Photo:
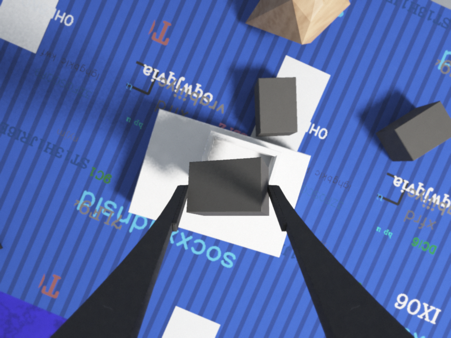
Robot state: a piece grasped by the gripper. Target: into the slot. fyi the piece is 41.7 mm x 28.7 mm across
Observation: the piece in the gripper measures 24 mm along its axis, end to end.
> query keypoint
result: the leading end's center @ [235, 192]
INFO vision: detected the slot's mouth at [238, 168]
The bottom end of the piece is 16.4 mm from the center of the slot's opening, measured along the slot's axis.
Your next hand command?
Swing the piece's rear end 19° right and 15° down in the image, pivoting on its leading end. Twist it 18° clockwise, as seen from its rear end. Shift the piece 3 mm right and 15 mm up in the image. Then guide it straight in.
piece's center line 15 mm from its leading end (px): [228, 188]
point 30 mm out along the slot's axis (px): [241, 168]
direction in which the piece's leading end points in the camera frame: [0.31, 0.25, 0.92]
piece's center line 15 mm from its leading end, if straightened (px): [237, 195]
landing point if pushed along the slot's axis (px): [234, 189]
